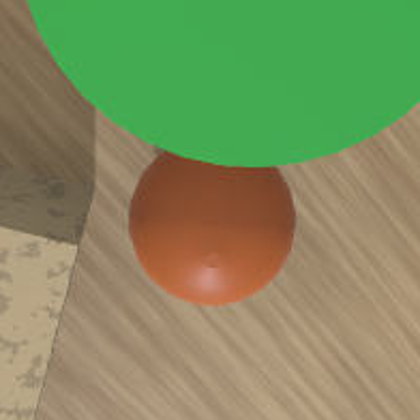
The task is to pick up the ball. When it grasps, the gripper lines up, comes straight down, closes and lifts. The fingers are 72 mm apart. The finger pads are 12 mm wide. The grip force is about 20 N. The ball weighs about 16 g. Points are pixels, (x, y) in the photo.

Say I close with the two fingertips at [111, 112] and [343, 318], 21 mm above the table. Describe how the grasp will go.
It's held firmly, and lifts cleanly.
